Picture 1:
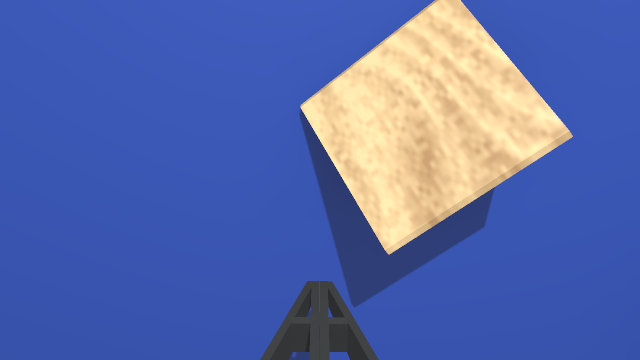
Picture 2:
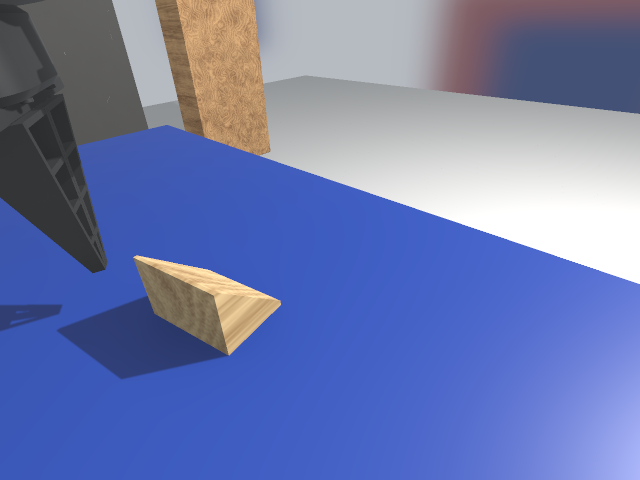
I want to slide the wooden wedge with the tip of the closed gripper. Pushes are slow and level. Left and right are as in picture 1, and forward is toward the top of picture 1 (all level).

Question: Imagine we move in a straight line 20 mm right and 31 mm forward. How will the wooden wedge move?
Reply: It slides along with almost no turn.
